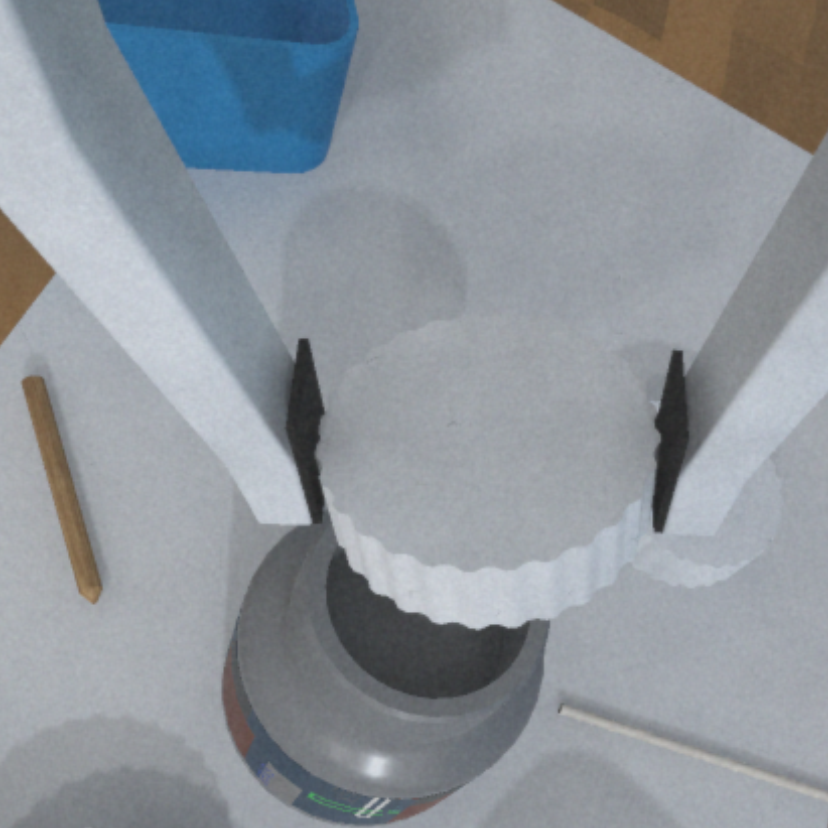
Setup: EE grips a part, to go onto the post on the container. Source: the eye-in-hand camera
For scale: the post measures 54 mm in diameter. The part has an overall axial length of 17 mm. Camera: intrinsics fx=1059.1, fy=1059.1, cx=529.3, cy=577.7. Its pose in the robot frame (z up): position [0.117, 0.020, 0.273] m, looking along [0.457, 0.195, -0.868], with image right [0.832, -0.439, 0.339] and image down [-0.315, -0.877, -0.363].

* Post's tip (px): (431, 596)
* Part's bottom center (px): (492, 492)
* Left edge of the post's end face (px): (307, 580)
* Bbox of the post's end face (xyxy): [307, 484, 546, 716]
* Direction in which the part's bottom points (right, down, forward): [0.02, 0.56, 0.82]
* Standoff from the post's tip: 34 mm
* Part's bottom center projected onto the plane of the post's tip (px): (442, 562)
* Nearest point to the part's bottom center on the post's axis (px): (480, 530)

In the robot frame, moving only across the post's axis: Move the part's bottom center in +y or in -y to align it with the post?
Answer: -y

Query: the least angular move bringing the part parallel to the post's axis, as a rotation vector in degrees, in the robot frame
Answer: [20, 13, 0]

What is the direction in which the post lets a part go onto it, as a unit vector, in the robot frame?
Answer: [0.00, 0.00, -1.00]

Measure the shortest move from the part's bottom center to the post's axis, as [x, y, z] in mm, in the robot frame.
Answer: [-5.6, -6.1, 0.0]

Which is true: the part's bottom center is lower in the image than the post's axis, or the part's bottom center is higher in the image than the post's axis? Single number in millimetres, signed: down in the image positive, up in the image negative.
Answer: -8

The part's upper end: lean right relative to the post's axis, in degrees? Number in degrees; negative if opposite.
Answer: -21

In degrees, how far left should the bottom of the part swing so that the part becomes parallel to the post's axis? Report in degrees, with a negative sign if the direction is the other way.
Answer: 21

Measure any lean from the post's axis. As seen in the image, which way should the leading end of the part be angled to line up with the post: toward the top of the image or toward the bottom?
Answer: top

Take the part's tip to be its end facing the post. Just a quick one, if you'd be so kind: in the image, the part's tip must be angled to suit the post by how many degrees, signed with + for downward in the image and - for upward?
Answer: -12°
